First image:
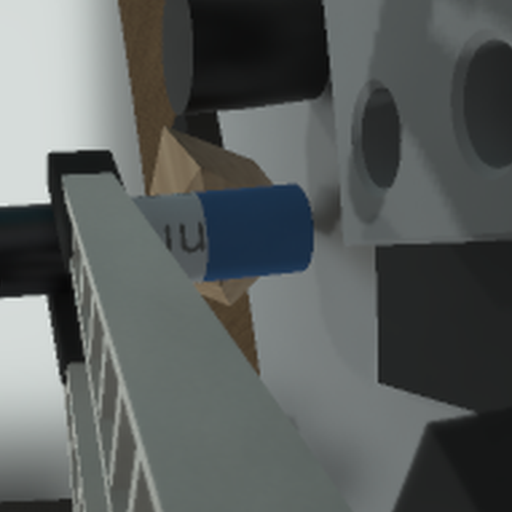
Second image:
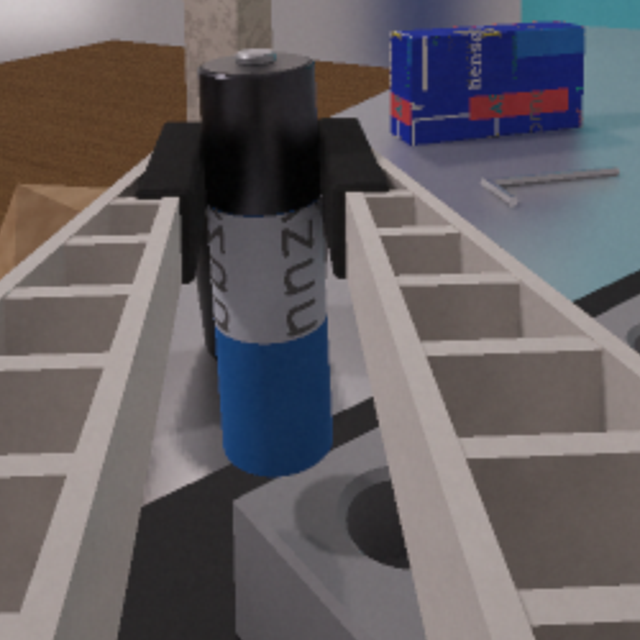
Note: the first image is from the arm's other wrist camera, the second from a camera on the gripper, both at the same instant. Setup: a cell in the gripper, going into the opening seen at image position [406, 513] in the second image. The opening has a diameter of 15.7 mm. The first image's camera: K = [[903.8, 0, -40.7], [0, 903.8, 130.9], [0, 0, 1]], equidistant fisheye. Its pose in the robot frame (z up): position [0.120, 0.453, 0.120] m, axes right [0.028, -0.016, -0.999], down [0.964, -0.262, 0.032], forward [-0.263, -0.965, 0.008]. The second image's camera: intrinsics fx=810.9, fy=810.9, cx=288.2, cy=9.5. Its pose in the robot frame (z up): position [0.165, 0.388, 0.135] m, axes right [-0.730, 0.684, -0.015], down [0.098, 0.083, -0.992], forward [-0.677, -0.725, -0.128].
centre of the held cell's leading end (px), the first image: [300, 227]
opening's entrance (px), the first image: [375, 138]
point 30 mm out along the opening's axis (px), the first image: [191, 145]
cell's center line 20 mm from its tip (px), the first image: [181, 238]
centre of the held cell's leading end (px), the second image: [278, 440]
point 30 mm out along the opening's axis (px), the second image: [407, 294]
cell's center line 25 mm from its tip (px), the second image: [267, 257]
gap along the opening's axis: 10 mm
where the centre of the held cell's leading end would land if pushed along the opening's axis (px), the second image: [279, 509]
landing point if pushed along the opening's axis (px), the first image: [353, 224]
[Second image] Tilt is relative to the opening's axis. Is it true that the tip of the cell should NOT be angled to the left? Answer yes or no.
no
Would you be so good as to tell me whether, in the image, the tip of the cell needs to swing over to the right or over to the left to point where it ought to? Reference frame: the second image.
It needs to swing 2° over to the left.
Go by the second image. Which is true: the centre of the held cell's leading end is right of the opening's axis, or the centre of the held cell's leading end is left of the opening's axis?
left
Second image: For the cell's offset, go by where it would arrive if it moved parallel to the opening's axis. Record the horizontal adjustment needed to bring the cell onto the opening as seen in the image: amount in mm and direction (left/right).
17 mm right
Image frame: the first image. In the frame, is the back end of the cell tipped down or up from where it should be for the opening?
down
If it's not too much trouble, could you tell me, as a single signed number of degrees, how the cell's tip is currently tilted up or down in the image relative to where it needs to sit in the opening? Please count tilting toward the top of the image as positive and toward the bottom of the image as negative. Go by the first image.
+2°
